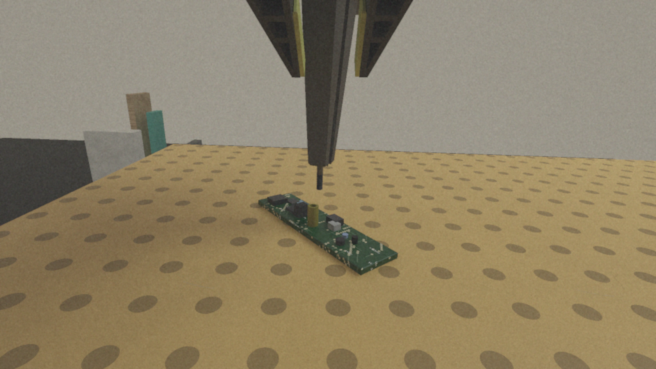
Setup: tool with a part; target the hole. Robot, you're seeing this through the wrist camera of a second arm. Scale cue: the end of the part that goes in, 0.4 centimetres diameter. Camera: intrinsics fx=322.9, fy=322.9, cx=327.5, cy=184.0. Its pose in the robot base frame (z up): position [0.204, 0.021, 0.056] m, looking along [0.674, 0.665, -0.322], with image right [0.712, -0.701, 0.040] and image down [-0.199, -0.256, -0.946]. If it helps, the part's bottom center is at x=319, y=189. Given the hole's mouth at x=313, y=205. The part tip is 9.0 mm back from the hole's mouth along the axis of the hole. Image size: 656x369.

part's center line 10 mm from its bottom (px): x=319, y=173
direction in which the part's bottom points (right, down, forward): [-0.03, 0.94, 0.35]
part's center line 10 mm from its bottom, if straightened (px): x=320, y=173
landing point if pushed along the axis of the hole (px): x=319, y=202
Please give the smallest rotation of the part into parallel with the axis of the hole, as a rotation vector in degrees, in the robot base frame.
[-1, 2, 0]
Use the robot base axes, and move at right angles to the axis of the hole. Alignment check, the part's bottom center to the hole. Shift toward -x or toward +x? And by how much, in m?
0.006 m -x
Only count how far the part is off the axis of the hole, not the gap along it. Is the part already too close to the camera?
No
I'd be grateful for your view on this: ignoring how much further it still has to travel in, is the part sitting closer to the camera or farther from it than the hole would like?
farther
